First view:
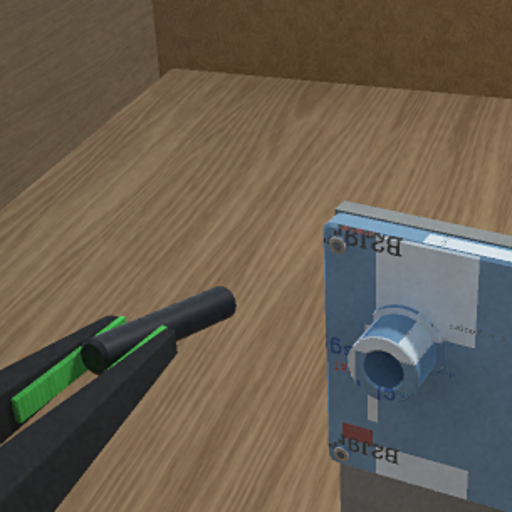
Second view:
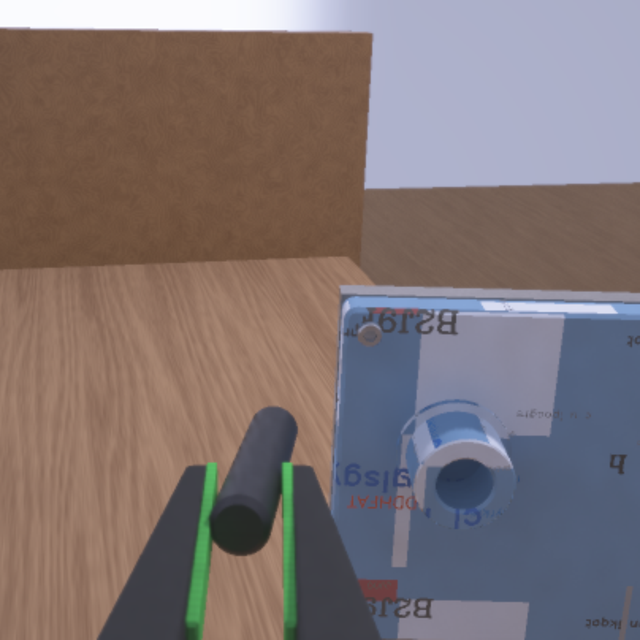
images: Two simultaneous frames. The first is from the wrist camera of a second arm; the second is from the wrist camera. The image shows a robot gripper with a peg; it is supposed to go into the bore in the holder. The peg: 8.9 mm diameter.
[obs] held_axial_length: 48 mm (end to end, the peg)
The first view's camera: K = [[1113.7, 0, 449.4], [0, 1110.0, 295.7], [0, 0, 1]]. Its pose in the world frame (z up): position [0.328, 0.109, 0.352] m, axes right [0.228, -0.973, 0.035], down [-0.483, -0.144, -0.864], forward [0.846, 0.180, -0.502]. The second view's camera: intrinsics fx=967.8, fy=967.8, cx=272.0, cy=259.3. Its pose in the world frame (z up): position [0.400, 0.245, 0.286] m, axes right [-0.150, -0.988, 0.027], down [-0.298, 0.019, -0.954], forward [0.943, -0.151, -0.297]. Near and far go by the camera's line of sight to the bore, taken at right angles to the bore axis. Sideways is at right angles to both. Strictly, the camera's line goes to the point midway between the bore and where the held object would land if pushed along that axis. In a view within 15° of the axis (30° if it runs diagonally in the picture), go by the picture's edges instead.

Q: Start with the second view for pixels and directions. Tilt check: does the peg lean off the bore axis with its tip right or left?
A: right
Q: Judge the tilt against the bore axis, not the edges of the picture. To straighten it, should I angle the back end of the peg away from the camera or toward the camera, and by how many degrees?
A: Away from the camera, 11 degrees
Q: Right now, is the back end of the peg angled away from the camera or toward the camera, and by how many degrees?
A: Toward the camera, 11 degrees
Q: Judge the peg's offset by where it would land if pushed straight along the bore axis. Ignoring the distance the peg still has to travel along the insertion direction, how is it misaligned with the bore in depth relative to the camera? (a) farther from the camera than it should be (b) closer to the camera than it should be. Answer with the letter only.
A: b
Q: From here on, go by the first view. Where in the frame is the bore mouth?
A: x=382, y=370
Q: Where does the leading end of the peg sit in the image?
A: x=225, y=301
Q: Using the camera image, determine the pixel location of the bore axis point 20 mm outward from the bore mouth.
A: x=348, y=410
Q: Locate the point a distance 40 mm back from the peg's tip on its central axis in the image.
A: x=116, y=347
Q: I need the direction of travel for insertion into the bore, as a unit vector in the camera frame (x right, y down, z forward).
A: [0.38, -0.45, 0.81]
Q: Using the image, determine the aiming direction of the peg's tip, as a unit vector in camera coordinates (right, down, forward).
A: [0.46, -0.27, 0.85]
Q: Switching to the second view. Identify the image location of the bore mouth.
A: x=465, y=486
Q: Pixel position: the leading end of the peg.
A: x=274, y=428
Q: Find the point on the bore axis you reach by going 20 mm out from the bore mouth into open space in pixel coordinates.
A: x=485, y=542
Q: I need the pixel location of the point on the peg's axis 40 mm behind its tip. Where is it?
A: x=246, y=507
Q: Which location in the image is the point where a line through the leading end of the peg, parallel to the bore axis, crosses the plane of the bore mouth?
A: x=274, y=398
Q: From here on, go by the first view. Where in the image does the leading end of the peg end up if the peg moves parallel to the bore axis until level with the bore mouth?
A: x=250, y=279
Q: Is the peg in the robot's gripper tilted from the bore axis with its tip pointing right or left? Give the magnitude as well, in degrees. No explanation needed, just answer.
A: right, 11 degrees
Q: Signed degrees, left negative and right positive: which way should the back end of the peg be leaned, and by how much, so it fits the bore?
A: +11°
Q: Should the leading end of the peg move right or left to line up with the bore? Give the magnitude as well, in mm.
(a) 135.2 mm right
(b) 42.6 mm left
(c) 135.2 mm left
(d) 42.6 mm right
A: d
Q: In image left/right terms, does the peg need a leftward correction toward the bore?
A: No
